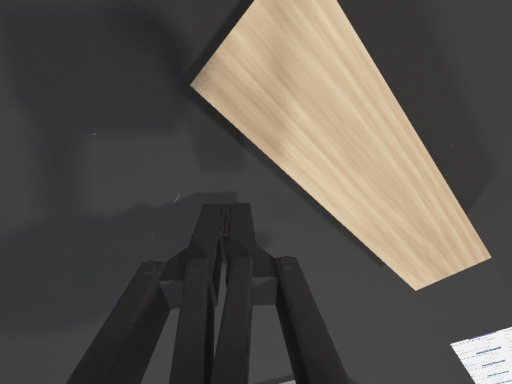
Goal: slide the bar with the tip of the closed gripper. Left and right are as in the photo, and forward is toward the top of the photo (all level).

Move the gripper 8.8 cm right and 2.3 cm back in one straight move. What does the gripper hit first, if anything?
The bar

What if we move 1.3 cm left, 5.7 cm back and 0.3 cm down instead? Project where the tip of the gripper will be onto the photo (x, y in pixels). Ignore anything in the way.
(214, 281)

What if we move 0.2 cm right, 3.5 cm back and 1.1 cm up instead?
(236, 280)

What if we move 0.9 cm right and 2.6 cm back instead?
(248, 252)
